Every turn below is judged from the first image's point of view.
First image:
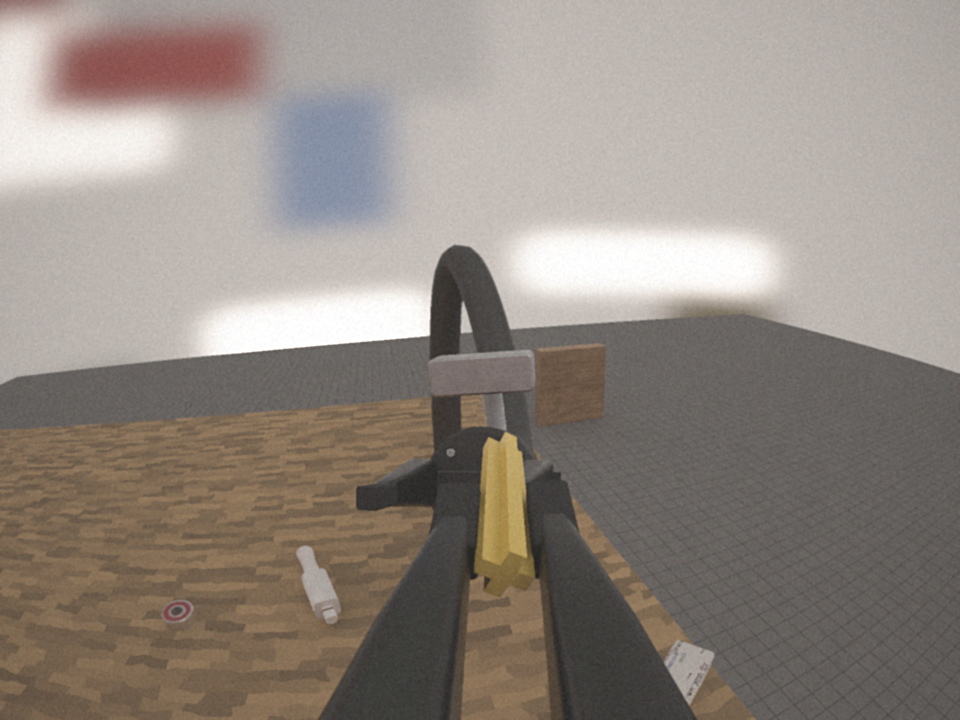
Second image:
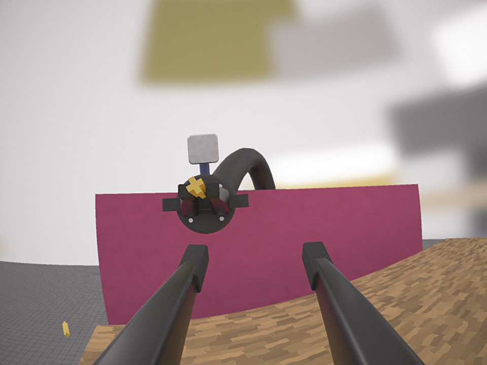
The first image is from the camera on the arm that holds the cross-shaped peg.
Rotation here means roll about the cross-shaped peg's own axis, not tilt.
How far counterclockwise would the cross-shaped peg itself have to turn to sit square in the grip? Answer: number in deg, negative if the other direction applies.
27
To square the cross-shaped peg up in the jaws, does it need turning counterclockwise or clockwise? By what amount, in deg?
Counterclockwise, 27°
